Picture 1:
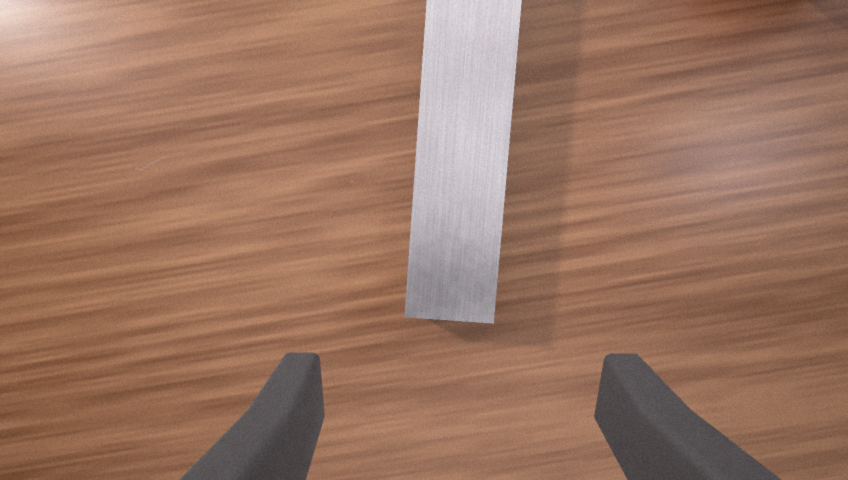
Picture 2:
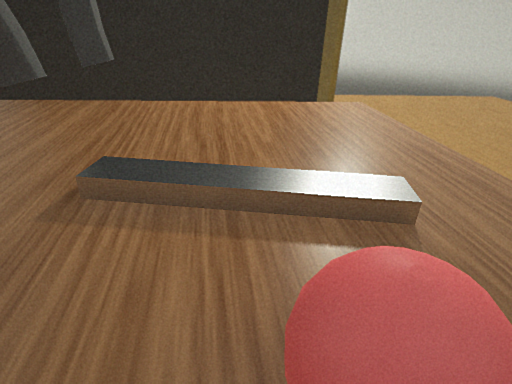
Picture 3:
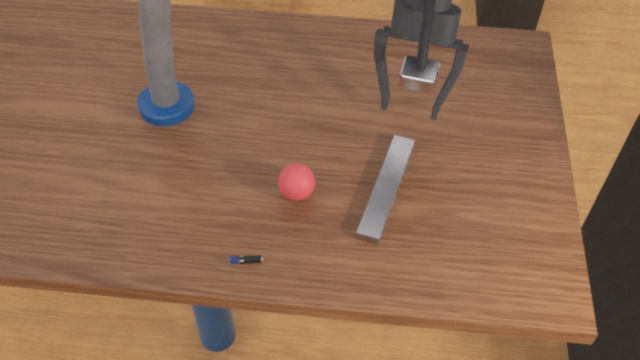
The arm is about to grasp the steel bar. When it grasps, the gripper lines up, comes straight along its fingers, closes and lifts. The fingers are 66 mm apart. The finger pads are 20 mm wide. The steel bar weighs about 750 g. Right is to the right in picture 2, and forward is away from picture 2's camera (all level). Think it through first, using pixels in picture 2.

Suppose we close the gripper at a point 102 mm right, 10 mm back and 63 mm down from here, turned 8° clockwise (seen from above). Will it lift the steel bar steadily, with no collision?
Open fingertips: (238, 214) and (258, 166)
Their height above the table: 8 mm
Way in: clear.
The fingers overlap it by 10 mm from their tips.
Width at the pads: 33 mm
Once gripped, the pads press on it about 5° from head-on.
Weight: about 750 g
Center of mass: (245, 187)
The pads can hold that.
Answer: Yes
